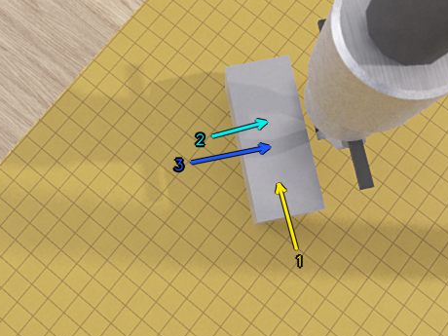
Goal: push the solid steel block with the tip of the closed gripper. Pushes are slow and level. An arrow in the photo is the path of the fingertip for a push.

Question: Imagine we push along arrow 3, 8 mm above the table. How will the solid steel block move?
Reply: It slides along with almost no turn.
